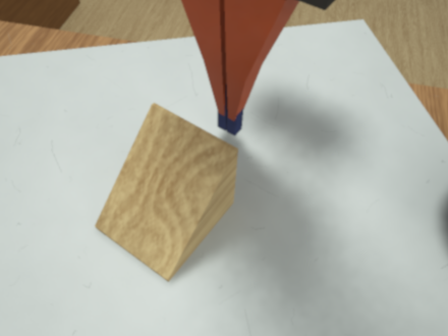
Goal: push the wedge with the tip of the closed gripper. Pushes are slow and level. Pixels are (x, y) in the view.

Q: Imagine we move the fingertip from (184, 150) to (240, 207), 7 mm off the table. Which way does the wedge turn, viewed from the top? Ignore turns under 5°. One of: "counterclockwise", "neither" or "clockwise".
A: clockwise
